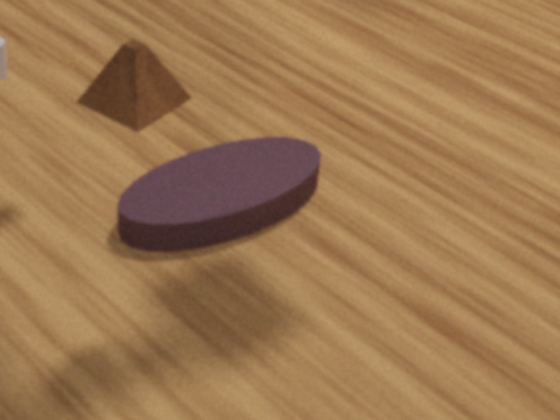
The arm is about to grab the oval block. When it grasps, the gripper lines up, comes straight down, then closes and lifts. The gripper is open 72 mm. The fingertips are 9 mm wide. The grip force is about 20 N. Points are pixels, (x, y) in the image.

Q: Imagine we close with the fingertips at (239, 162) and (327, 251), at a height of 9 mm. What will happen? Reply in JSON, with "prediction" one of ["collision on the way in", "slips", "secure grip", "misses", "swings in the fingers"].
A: {"prediction": "collision on the way in"}
